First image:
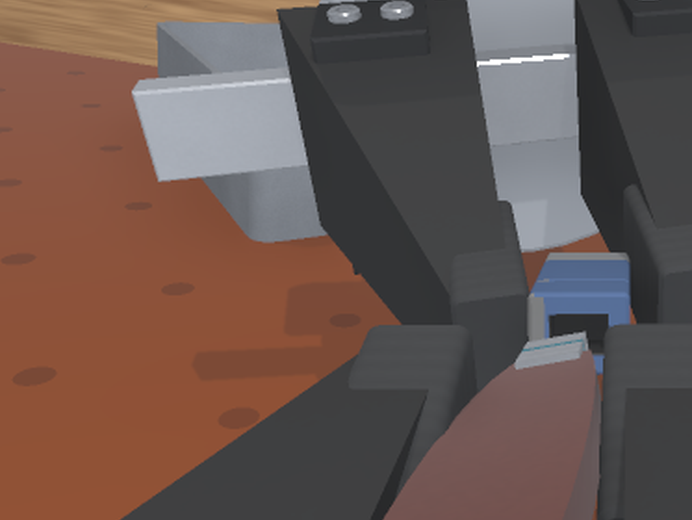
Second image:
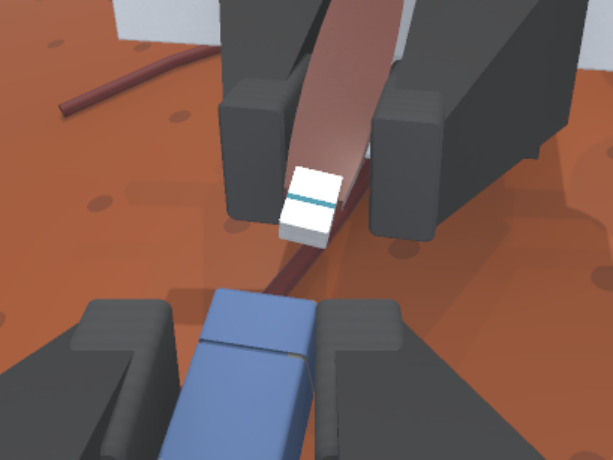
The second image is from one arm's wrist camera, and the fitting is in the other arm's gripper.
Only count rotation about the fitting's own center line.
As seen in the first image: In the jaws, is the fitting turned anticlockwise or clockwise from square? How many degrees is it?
Anticlockwise, 10°
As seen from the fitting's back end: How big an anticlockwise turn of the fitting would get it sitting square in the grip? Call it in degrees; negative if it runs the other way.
-10
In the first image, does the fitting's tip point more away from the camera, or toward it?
Away
